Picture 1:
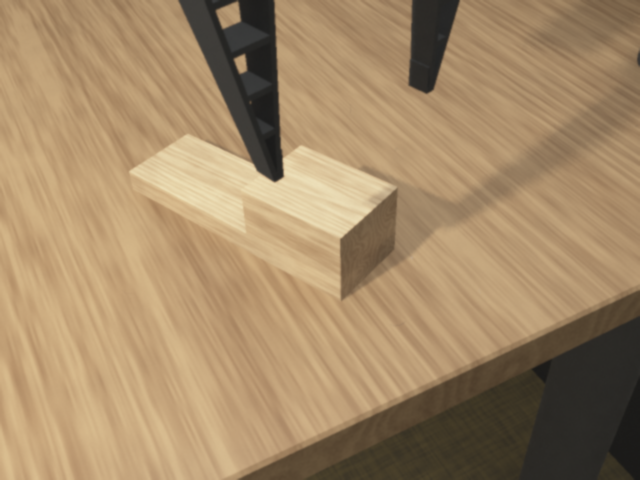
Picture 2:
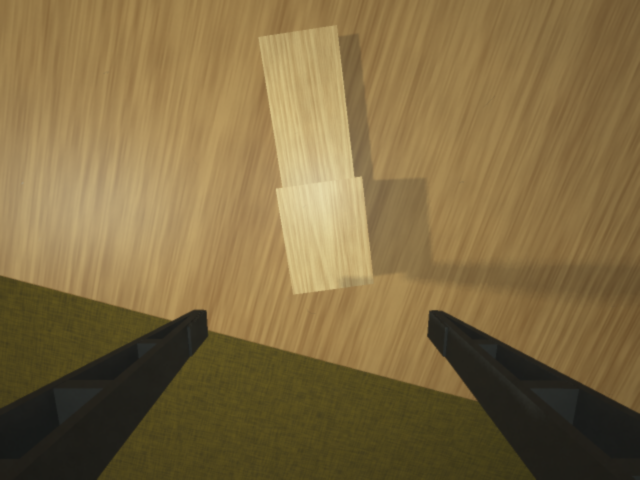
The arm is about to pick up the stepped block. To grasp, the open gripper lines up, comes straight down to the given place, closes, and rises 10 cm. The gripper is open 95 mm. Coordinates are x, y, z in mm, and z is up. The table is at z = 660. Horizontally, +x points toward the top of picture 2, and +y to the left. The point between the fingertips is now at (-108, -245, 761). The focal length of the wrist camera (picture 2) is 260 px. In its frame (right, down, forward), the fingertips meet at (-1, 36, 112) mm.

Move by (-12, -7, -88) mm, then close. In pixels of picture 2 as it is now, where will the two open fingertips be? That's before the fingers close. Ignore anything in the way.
(265, 283) and (388, 283)

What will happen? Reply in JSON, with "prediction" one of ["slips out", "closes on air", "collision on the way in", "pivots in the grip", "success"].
{"prediction": "slips out"}
